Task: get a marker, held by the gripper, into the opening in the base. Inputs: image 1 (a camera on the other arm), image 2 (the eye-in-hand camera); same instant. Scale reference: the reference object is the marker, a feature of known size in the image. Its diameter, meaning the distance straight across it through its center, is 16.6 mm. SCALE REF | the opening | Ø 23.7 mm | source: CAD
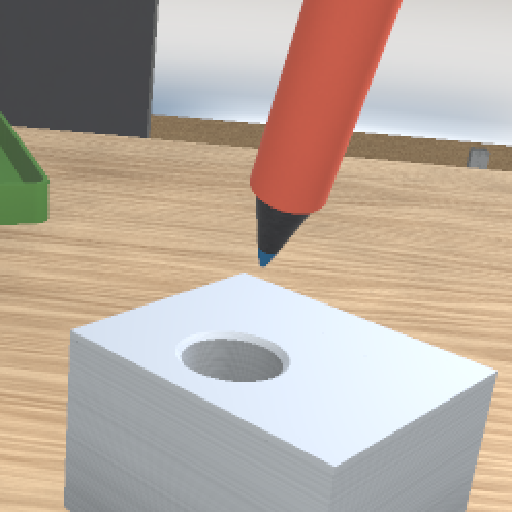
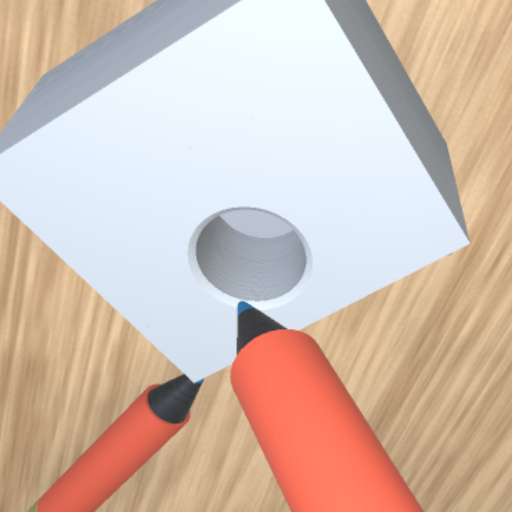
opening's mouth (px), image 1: (232, 355)
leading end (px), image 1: (262, 264)
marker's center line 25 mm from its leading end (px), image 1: (293, 175)
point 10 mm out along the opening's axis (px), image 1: (236, 315)
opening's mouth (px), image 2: (251, 261)
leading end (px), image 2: (241, 304)
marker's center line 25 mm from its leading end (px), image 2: (283, 380)
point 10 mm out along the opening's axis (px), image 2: (247, 287)
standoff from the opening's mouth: 22 mm
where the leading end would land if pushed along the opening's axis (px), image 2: (251, 243)
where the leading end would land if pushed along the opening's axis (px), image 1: (251, 355)

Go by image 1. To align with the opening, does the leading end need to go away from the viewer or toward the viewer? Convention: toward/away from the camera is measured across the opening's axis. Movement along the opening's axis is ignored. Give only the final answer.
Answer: toward

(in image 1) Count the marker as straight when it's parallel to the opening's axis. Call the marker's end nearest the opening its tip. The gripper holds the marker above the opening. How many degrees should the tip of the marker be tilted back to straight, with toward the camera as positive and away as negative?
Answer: +20°

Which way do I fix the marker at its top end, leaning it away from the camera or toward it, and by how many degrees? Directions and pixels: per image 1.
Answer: Away from the camera, 20°

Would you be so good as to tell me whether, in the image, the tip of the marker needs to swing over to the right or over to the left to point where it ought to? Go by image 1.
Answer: It needs to swing 9° over to the right.
